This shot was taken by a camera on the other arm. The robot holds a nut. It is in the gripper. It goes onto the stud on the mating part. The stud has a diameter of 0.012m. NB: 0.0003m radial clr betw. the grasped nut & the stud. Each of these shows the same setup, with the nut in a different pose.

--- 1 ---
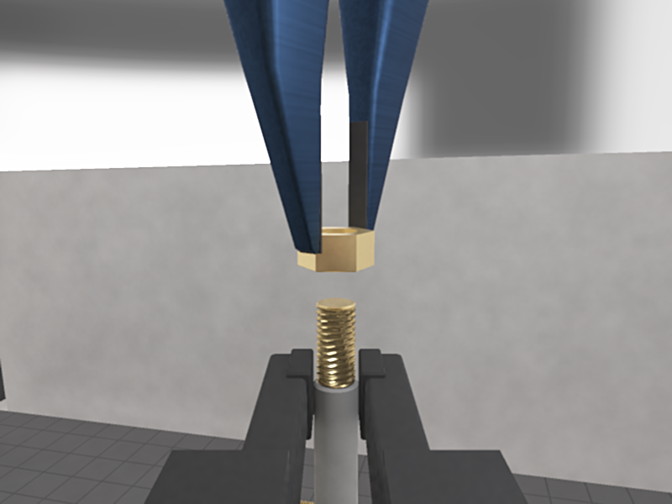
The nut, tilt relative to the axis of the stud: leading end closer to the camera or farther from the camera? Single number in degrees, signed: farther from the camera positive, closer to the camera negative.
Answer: 0
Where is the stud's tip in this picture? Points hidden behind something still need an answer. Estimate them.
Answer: [335, 302]
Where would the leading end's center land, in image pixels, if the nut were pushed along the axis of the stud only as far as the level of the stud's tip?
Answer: [335, 302]

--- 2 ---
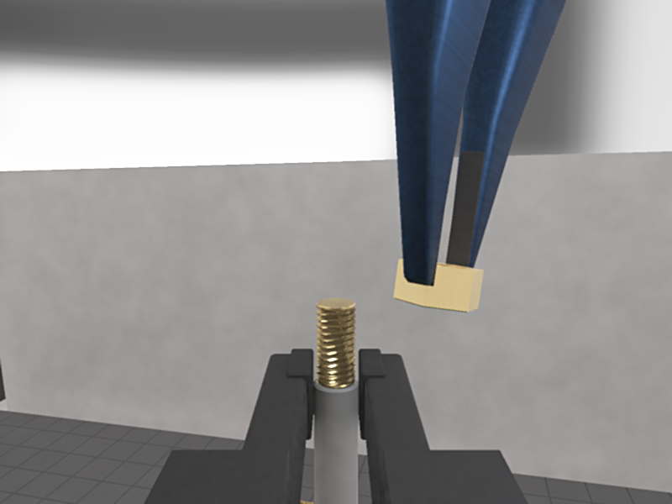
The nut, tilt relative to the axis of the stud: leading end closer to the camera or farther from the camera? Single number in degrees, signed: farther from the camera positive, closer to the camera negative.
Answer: -7
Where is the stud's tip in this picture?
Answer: [335, 302]
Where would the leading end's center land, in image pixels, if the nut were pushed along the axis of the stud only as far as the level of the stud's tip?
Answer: [435, 320]
